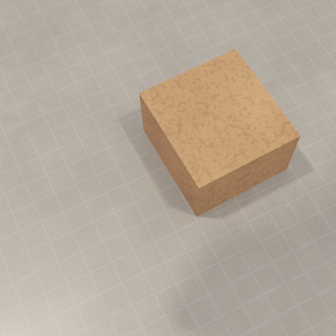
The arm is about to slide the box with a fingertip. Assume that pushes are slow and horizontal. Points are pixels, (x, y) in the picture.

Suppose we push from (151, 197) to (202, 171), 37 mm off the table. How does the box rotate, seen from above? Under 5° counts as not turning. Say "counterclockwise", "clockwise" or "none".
counterclockwise
